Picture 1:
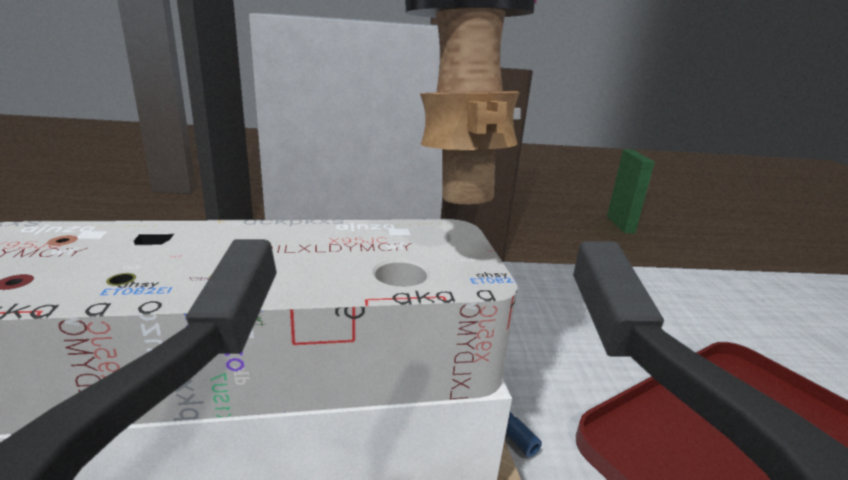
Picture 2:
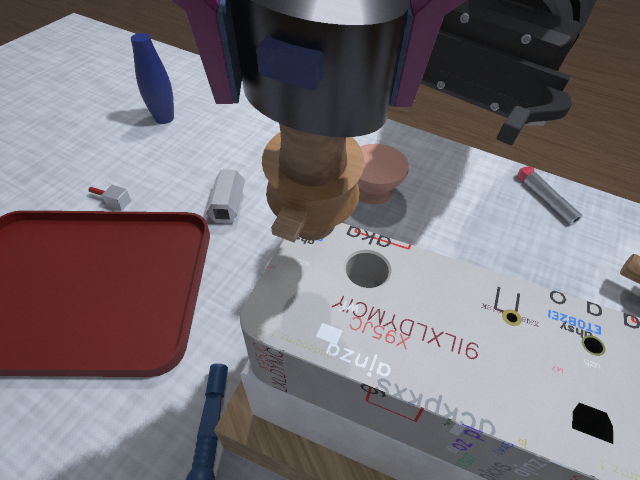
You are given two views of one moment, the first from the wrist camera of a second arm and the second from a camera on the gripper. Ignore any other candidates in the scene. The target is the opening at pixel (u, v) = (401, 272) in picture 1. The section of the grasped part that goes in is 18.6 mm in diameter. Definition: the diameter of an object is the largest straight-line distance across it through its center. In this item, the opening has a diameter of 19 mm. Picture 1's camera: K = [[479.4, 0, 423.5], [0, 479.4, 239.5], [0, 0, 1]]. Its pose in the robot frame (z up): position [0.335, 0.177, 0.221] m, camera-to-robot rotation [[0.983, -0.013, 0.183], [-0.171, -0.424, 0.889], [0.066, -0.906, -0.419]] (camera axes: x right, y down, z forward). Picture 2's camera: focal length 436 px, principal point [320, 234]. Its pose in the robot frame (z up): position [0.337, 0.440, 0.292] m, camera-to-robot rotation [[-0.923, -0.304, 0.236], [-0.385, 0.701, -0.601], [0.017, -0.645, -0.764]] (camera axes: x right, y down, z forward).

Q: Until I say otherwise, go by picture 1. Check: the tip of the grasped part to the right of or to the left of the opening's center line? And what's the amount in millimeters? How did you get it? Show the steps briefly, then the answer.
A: Bottom at [467, 198], opening at [401, 272]
Gap along the axis ≈ 26.3 mm
Pushed straight in, it lands at [460, 263]
Its miss has a component of 58.4 px to the right
Scale that way ≈ 2.68 px/mm
Offset = 58.4 / 2.68 = 21.8 mm
Answer: right, 21.8 mm
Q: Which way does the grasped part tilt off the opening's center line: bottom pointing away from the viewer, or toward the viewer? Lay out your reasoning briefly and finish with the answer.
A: If it were straight, the grasped part would be seen about 71° from end-on
It's seen about 77° from end-on
Its rear end leans 77 - 71 = 6° away from the viewer, so its bottom points toward the viewer
Answer: toward
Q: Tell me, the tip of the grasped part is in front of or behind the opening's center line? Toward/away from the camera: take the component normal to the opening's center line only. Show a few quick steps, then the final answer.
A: Picture 1: bottom at [467, 198], opening at [401, 272]
Picture 2: bottom at [312, 221], opening at [367, 268]
Let g be the gap along the axis, d the offset away from picture 1's camera, and s the offset to the right in picture 1
s ≈ 21.8 mm
In picture 1 it looks 27.6 mm out along the axis: 0.88 g + 0.48 d - 0.03 s = 27.6
In picture 2 it looks 14.6 mm out along the axis: 0.59 g - 0.74 d + 0.33 s = 14.6
Solving: g = 26.2 mm, d = 10.9 mm
Answer: behind
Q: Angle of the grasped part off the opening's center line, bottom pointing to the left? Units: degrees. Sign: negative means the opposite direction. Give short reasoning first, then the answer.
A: Bottom at [467, 198]
50 mm back along its center line: [469, 49]
If it were straight, that would be at [484, 49]
The difference has a component of 13.4 px to the left
At about 3.1 px/mm, that's 13.4 / 3.1 = 4.3 mm
Its rear end leans asin(4.3 / 50) = 5° that way, so its bottom points to the right
Answer: -5
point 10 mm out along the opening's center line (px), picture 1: [402, 247]
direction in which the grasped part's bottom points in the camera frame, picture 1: [0.01, 0.95, 0.31]
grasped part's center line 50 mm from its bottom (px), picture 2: [313, 129]
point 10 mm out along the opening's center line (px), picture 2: [369, 254]
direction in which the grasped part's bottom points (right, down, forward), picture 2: [-0.02, 0.53, 0.85]
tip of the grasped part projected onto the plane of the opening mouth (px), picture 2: [312, 261]
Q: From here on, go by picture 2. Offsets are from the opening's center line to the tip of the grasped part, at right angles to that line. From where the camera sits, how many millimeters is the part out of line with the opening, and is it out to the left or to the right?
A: 24.4 mm, to the left
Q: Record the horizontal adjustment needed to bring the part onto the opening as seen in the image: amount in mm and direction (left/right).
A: 24.4 mm right
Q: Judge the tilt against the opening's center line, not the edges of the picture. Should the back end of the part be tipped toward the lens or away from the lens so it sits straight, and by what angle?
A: Away from the lens, 8°
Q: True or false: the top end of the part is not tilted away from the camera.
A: True
